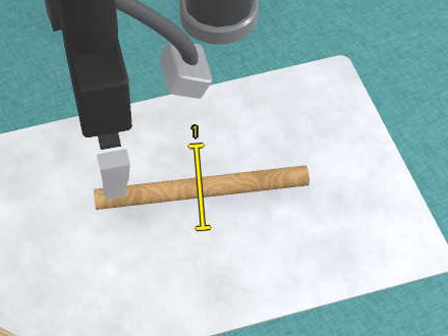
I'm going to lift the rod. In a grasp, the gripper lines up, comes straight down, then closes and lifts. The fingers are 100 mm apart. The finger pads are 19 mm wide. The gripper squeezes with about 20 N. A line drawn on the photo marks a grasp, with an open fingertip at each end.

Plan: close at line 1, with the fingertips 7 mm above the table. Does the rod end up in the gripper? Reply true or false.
true
